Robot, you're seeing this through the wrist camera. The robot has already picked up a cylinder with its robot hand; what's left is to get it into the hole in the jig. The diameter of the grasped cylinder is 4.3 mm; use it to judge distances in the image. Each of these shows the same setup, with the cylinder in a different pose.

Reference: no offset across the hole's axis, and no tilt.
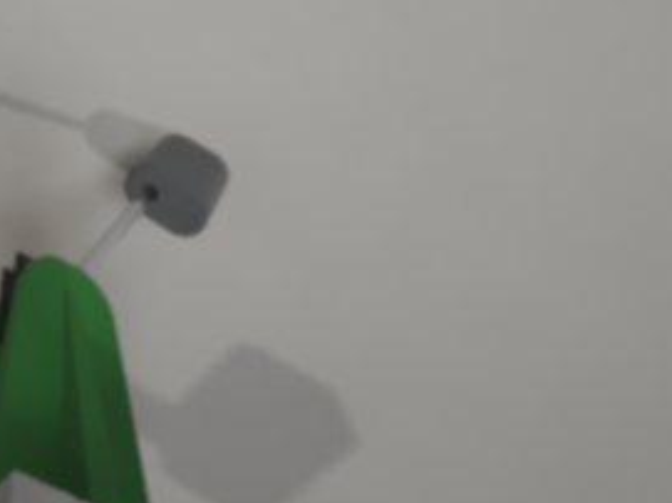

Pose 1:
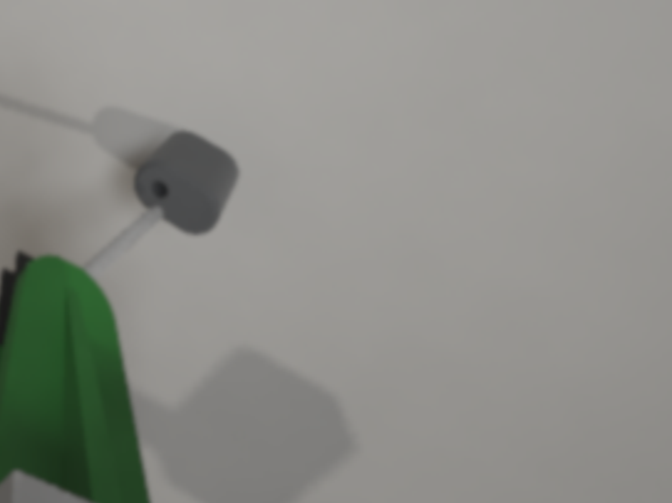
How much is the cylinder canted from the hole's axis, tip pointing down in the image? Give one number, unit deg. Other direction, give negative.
0.7

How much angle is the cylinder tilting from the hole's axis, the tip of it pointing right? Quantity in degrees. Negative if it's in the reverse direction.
6.3

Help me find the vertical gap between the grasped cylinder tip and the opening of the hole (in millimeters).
10.5 mm

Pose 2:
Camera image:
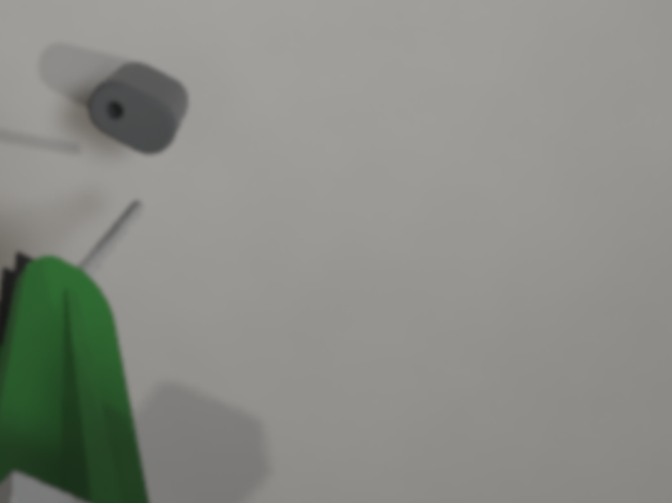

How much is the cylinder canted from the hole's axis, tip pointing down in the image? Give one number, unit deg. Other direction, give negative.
-0.8

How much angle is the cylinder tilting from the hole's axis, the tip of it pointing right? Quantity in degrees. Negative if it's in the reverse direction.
7.3

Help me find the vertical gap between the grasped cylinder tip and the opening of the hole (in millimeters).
0.9 mm

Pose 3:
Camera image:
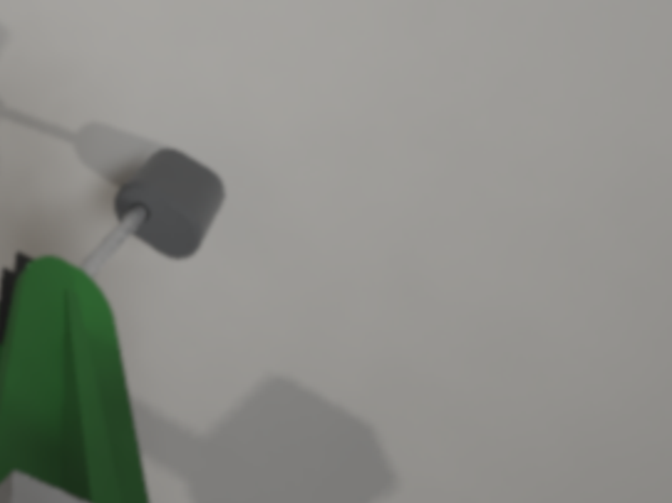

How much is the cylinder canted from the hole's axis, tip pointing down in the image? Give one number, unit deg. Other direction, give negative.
1.3

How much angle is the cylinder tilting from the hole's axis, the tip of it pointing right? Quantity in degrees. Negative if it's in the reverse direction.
0.6

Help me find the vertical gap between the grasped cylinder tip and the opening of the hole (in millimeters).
0.2 mm

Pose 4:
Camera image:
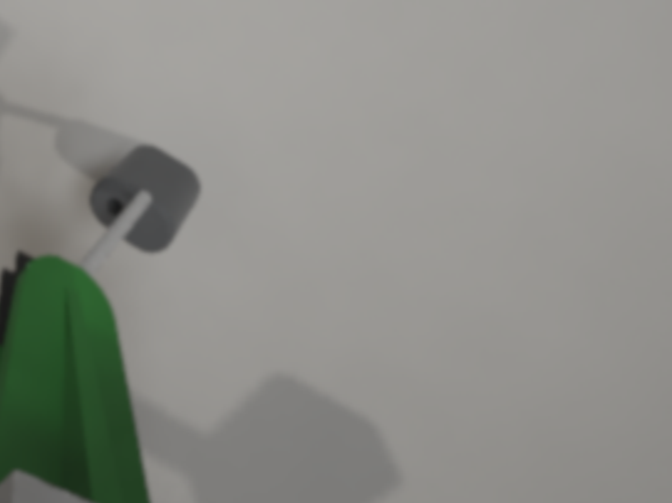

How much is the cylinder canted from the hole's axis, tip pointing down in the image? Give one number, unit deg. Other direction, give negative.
-3.1

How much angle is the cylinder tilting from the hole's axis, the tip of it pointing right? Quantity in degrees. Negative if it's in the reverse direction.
2.0

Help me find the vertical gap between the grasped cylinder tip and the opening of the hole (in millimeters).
0.3 mm

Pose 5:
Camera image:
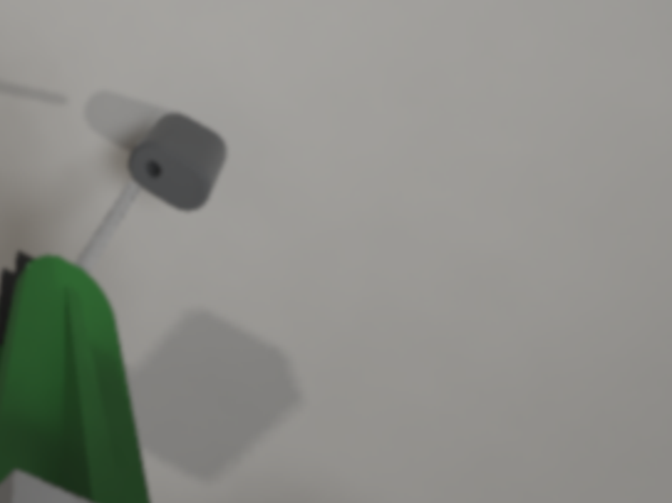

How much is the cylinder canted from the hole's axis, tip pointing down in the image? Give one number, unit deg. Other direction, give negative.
-4.3

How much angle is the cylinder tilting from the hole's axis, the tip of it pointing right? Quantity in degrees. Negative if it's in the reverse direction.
-0.2

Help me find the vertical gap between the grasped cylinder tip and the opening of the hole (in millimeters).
17.8 mm
